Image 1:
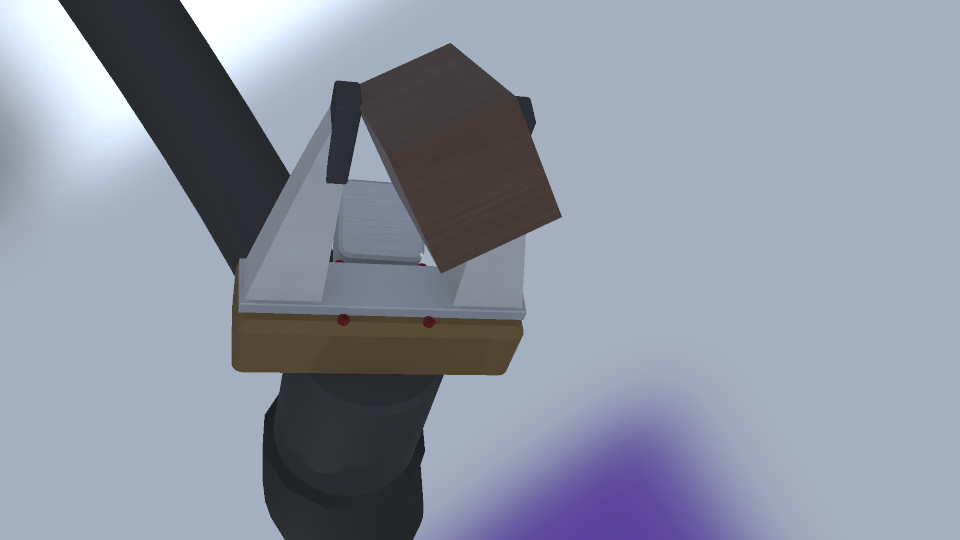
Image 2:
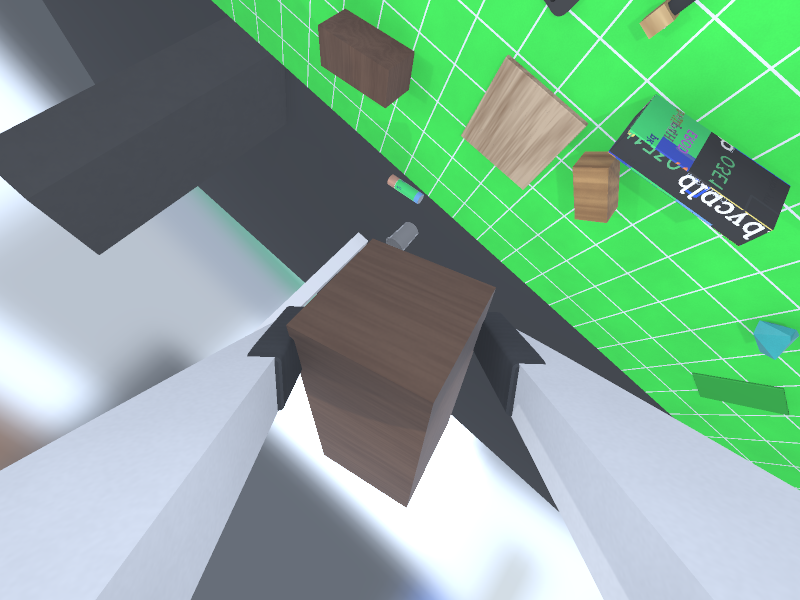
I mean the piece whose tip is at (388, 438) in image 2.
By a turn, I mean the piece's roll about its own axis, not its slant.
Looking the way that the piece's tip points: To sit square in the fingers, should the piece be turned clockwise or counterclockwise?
counterclockwise

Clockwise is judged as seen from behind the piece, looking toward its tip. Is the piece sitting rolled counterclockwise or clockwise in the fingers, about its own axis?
clockwise

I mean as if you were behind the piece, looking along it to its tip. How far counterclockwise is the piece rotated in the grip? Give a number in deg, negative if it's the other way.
-29
